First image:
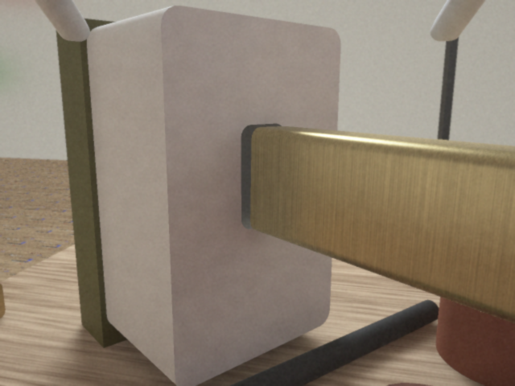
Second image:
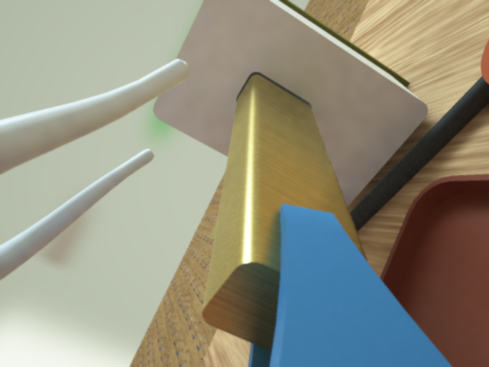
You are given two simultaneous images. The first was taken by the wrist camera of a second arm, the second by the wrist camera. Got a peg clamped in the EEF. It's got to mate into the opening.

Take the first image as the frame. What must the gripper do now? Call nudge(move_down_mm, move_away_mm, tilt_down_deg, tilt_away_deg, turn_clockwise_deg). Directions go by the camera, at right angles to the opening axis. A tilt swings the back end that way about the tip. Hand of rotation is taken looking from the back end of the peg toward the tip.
nudge(-0.1, -0.1, 0, 0, -1)
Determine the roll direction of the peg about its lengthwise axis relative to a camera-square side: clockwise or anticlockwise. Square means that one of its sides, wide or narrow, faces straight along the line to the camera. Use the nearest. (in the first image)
Anticlockwise
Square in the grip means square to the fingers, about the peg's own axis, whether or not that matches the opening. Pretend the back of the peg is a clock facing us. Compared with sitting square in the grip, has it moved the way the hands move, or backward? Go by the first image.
It has moved the way the hands move, 19.4°.
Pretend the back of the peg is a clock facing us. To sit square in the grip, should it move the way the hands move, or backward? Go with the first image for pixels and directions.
It should move backward, 19.4°.
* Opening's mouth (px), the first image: [263, 176]
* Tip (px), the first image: [272, 178]
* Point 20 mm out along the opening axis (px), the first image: [304, 184]
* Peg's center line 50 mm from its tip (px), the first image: [398, 205]
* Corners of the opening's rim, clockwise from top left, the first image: [240, 125], [284, 123], [283, 221], [241, 231]
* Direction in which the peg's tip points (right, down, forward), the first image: [-0.65, -0.17, 0.74]
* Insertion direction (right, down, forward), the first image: [-0.65, -0.17, 0.74]
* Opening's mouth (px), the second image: [274, 104]
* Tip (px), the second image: [274, 107]
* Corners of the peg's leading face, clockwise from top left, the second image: [254, 71], [314, 109], [293, 139], [234, 104]
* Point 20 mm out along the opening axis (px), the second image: [275, 117]
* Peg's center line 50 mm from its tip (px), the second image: [279, 148]
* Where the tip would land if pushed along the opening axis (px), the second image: [274, 104]
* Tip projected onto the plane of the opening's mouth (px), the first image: [263, 176]
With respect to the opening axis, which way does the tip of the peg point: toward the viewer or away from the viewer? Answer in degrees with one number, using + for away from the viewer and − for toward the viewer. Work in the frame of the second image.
-0.2
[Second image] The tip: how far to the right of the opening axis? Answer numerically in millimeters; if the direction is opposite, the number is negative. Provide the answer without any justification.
0
